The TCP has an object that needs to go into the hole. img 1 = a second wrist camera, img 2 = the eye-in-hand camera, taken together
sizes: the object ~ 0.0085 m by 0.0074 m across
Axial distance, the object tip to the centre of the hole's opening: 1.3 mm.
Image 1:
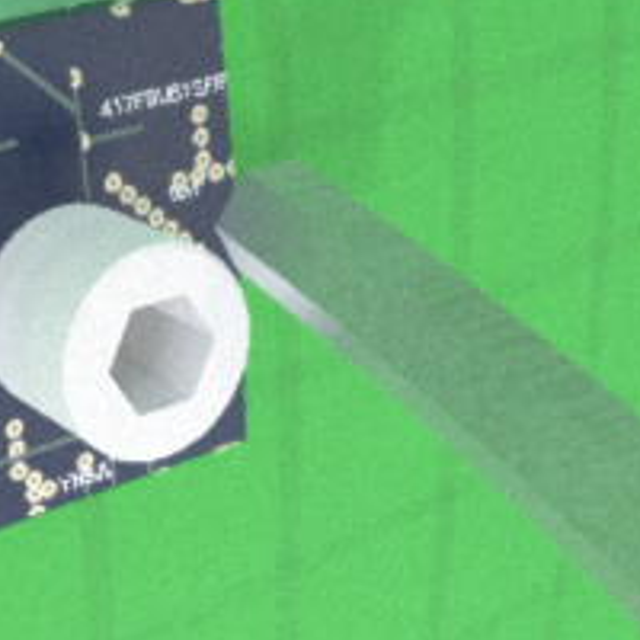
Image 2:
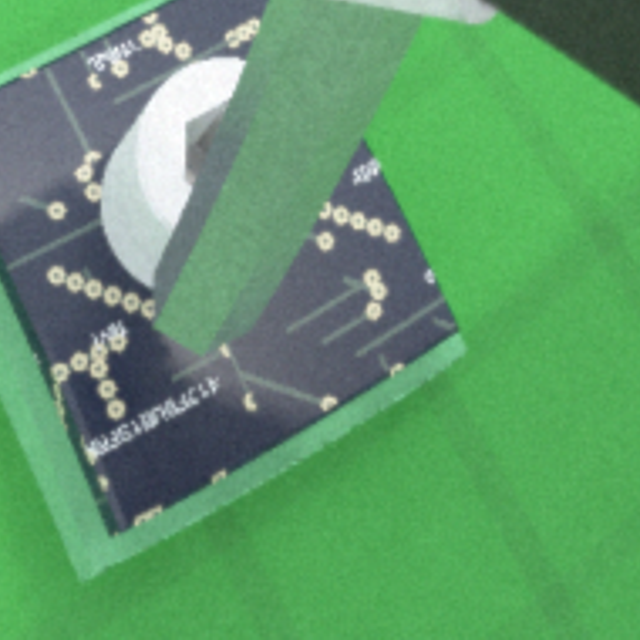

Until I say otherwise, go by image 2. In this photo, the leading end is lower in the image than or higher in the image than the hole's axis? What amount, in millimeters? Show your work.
Leading end at (200, 303), hole at (232, 154)
Gap along the axis ≈ 1.3 mm
Pushed straight in, it lands at (195, 308)
Its miss has a component of 138.1 px toward the bottom of the picture
Scale that way ≈ 13.5 px/mm
Offset = 138.1 / 13.5 = 10.2 mm
=> 10.2 mm lower
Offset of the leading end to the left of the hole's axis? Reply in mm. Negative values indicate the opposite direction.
+6.0
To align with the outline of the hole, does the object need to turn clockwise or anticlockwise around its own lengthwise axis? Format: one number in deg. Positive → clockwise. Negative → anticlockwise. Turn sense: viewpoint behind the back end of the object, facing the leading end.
0
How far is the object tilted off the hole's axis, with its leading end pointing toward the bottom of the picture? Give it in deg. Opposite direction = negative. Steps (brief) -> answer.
Leading end at (200, 303)
30 mm back along its center line: (321, 61)
If it were straight, that would be at (362, 159)
The difference has a component of 108.6 px toward the top of the picture
At about 17.77 px/mm, that's 108.6 / 17.77 = 6.1 mm
Its back end leans asin(6.1 / 30) = 12° that way, so its leading end points toward the bottom of the picture
=> +12
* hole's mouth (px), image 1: (163, 355)
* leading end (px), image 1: (262, 210)
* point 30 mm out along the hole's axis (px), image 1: (487, 545)
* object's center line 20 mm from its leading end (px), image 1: (467, 368)
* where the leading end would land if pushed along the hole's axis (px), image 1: (250, 206)
